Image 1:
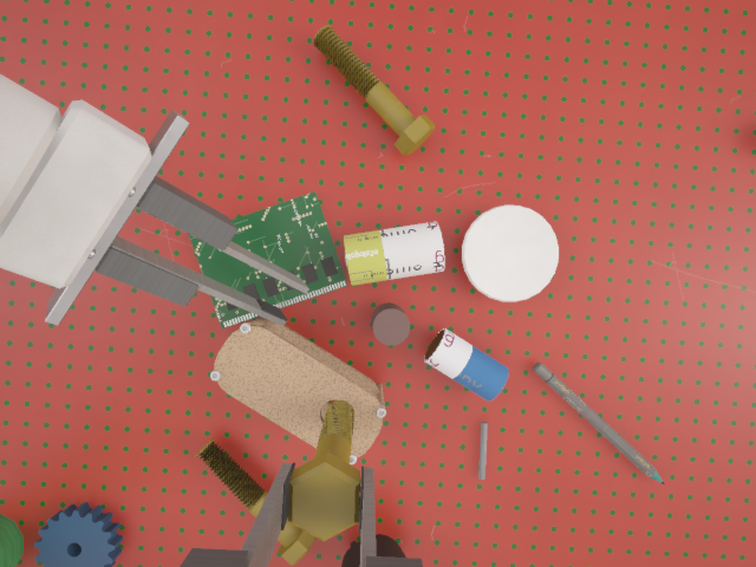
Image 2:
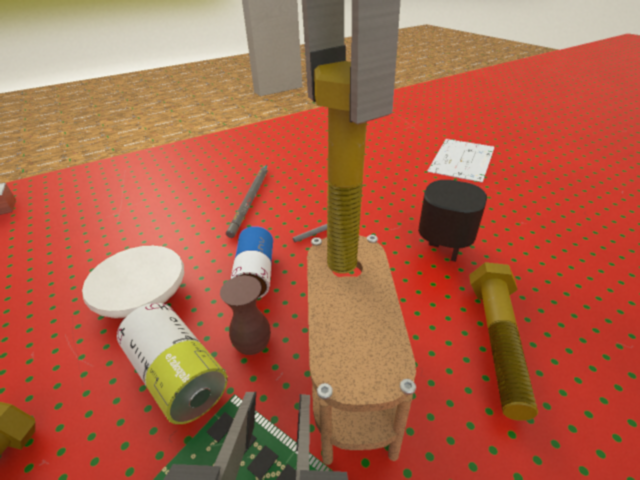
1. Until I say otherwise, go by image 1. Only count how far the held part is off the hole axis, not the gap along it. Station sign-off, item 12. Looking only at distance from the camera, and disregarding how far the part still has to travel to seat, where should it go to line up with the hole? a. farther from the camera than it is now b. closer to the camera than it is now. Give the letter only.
a

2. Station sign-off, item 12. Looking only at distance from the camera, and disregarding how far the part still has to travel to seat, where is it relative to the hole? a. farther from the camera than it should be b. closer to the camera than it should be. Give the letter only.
b

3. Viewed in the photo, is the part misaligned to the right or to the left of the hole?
Right
